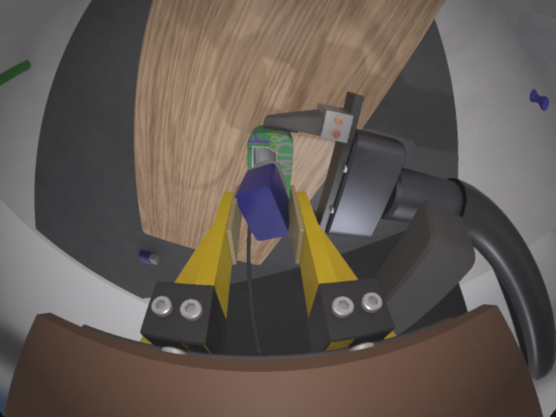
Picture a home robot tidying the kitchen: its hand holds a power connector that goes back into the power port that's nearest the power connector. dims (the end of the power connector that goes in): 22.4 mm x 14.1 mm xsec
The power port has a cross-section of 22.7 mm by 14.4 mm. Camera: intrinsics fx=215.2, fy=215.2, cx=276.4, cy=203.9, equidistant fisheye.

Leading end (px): (272, 176)
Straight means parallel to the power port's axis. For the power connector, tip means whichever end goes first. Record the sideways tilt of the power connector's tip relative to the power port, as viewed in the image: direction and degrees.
Right, 5°
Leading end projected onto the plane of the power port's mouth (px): (272, 169)
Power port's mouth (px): (264, 164)
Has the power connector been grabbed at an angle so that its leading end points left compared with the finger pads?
No
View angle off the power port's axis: 24 degrees
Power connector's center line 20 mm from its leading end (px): (267, 194)
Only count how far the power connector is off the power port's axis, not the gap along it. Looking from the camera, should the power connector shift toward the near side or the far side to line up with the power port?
Near side
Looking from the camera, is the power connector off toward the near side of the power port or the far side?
Far side
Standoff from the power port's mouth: 10.4 mm
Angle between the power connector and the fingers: 8 degrees
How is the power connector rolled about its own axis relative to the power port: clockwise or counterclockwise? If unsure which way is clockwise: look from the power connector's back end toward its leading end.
Counterclockwise
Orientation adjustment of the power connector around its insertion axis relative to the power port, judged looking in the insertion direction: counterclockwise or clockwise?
clockwise
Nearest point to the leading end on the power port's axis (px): (263, 171)
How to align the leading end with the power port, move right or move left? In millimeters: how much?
5.4 mm left
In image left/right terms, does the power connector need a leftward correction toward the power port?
Yes
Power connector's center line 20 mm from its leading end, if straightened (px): (271, 194)
